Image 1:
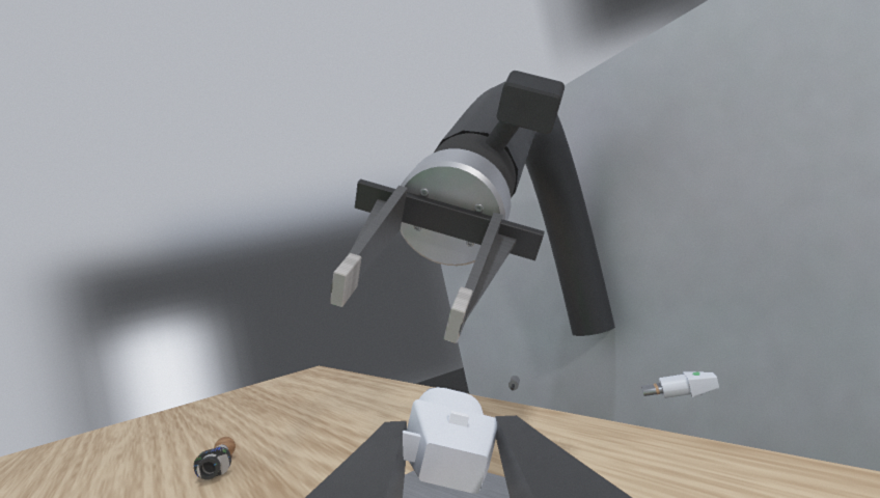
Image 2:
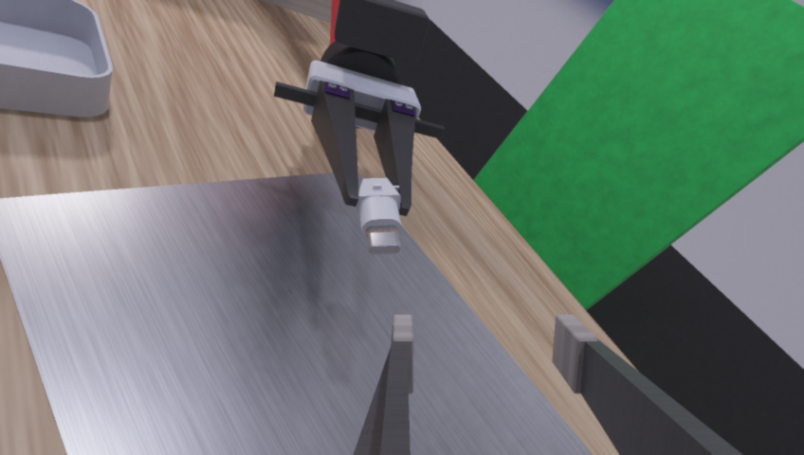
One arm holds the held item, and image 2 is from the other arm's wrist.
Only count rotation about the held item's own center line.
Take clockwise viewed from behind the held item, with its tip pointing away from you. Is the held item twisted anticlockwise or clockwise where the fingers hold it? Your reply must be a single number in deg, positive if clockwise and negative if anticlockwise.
16
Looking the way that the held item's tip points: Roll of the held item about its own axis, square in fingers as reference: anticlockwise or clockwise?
Clockwise
